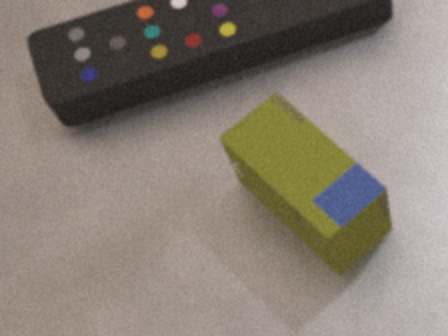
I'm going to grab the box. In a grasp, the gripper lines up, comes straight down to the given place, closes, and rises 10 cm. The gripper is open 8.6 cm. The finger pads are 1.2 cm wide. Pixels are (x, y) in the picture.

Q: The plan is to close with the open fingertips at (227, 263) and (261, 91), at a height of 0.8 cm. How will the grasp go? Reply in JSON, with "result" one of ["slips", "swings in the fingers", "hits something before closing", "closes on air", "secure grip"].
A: {"result": "slips"}
